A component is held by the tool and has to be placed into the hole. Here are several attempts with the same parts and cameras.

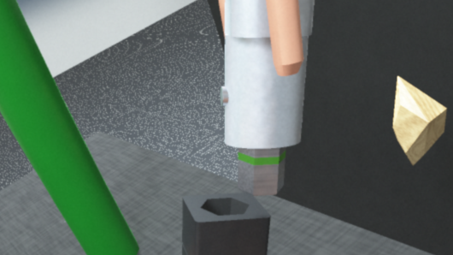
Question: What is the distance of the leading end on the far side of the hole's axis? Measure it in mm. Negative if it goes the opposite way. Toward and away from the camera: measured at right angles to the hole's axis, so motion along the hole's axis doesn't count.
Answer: -2.0
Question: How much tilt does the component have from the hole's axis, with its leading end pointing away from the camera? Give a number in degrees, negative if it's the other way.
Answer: 1.1
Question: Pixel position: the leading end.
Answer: (260, 188)
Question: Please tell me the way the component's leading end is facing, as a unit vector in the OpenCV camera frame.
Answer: [0.01, 0.89, 0.46]

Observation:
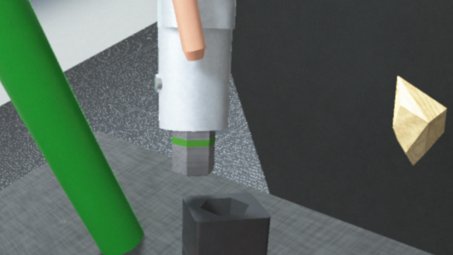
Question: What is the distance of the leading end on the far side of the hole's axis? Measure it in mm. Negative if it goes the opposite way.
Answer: 7.3
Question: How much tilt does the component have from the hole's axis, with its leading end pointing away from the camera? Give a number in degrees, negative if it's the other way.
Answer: -3.5
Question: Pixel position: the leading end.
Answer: (193, 171)
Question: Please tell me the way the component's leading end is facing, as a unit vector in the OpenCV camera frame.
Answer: [-0.03, 0.92, 0.40]

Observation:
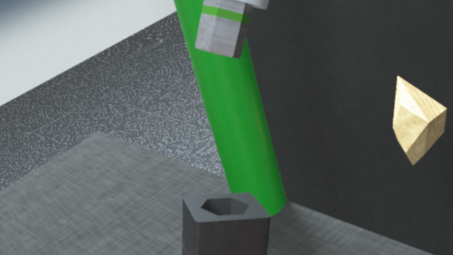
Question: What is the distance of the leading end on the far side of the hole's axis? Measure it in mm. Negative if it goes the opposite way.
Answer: 6.8
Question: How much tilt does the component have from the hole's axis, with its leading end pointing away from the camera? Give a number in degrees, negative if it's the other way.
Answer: -3.7
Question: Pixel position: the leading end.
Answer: (217, 53)
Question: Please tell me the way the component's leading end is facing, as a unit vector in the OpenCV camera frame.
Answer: [-0.22, 0.90, 0.39]

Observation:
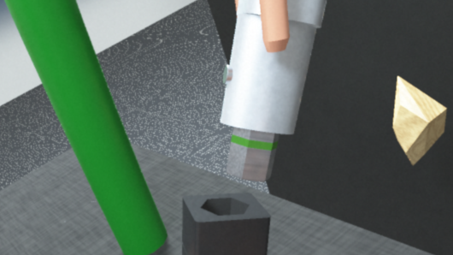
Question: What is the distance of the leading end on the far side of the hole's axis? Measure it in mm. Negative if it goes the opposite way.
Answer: -1.5
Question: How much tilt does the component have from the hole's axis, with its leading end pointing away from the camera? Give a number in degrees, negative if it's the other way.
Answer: -6.7
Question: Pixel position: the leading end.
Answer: (248, 176)
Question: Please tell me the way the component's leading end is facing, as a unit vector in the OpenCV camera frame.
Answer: [-0.16, 0.92, 0.35]
